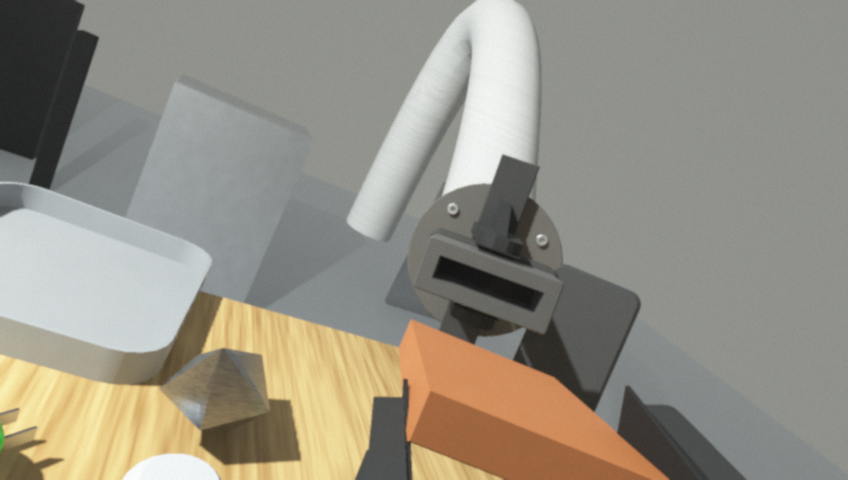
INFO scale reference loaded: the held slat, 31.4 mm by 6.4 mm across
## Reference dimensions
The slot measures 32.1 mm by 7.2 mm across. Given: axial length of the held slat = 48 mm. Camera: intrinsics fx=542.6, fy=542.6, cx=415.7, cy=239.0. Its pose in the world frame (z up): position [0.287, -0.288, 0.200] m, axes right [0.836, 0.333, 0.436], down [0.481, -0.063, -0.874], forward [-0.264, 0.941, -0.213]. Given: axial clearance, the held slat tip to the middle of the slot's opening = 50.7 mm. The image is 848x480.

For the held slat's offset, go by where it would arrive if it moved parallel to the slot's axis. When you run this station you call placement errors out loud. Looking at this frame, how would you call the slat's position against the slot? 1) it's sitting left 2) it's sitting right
1
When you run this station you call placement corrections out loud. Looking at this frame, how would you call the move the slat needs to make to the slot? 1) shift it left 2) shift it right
2
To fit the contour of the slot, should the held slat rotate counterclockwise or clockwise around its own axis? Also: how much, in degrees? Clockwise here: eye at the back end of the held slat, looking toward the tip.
3.1° counterclockwise
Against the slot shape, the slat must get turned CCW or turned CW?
CCW
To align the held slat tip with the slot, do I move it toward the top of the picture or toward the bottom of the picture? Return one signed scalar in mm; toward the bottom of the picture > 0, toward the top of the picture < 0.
-9.2
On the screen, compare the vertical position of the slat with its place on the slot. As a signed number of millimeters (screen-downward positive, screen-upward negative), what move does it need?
-9.2 mm
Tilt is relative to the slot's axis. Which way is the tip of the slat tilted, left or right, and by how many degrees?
Left, 9.5 degrees
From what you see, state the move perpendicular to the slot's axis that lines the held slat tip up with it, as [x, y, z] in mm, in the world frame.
[-1.8, 0.8, 9.4]
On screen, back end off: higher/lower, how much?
Higher, 1.9°
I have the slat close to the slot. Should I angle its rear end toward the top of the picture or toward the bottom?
Bottom
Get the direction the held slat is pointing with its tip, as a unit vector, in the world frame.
[-0.31, 0.92, -0.22]
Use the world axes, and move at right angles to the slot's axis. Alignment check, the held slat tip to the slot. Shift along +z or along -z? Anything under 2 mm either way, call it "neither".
+z
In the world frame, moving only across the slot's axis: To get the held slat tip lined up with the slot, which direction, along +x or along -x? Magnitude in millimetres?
1.8 mm -x
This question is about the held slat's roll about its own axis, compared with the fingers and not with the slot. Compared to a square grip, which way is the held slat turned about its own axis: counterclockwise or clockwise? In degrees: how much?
20.0° clockwise
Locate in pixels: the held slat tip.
(476, 363)
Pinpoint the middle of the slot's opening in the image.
(487, 285)
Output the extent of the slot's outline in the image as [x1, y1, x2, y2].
[431, 254, 544, 315]
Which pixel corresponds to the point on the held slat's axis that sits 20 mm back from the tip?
(496, 392)
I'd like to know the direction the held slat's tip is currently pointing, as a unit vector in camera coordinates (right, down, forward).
[-0.05, -0.01, 1.00]
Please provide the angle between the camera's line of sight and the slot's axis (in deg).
7.5
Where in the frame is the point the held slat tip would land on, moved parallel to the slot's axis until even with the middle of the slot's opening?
(477, 316)
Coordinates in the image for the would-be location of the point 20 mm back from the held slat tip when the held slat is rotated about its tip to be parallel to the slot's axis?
(476, 396)
